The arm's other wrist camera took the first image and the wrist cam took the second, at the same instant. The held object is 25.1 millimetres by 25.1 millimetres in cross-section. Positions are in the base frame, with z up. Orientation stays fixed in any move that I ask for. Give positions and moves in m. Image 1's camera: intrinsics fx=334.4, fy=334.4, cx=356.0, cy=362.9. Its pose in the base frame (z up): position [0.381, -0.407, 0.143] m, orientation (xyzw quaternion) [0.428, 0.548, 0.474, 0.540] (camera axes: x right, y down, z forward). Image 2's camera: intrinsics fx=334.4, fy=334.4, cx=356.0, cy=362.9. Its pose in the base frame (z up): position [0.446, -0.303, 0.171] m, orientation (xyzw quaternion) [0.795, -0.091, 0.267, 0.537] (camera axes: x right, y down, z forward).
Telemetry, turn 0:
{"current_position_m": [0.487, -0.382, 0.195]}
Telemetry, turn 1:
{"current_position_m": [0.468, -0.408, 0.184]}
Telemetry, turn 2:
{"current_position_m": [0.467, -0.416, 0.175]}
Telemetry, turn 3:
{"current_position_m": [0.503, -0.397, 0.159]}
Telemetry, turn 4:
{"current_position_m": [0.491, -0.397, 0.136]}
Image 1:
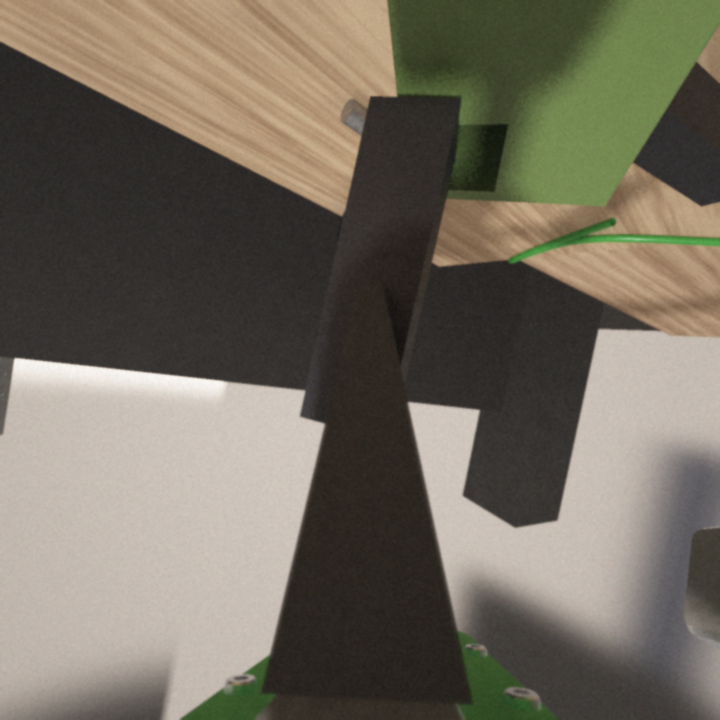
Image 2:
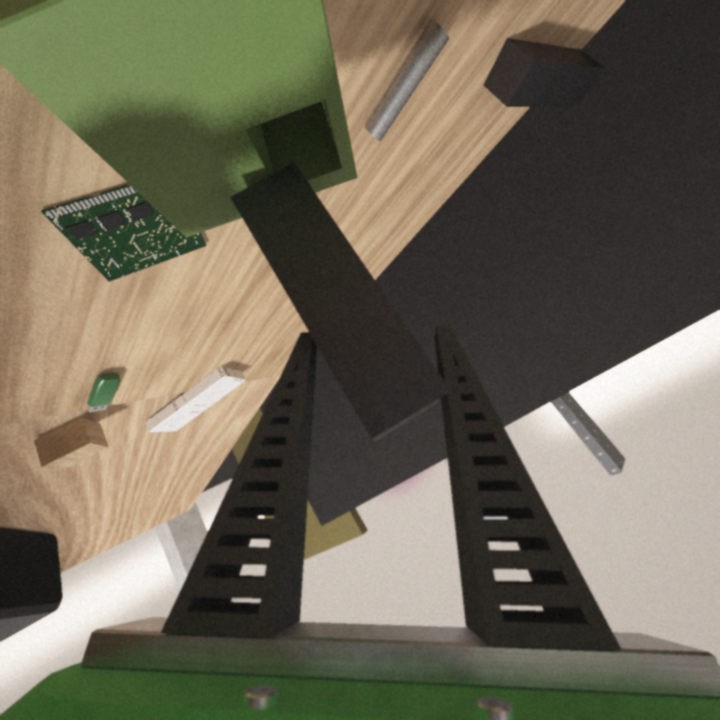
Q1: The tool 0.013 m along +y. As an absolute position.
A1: [0.491, -0.384, 0.136]

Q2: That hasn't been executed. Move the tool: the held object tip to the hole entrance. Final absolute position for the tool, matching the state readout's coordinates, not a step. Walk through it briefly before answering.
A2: Now at [0.491, -0.397, 0.136]
Move by [0.011, 0.018, 0.000]
x: 0.491 + 0.011 = 0.502
y: -0.397 + 0.018 = -0.379
z: 0.136 + 0.000 = 0.136
So: [0.502, -0.379, 0.136]

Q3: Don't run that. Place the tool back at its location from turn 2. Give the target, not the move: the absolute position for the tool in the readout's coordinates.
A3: [0.467, -0.416, 0.175]
